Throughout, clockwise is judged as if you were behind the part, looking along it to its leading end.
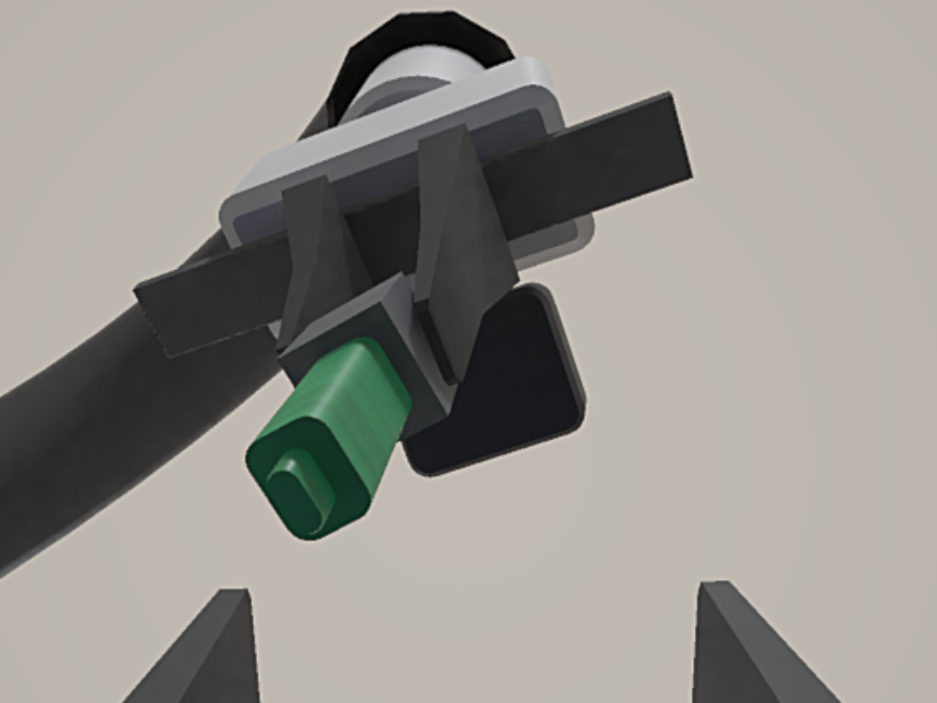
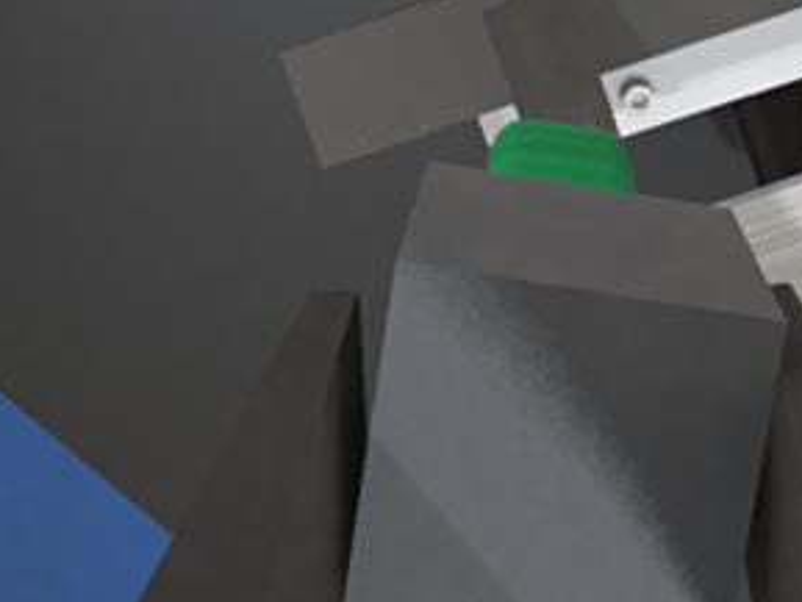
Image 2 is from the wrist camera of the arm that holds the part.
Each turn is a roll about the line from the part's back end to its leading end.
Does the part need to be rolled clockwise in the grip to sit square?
no
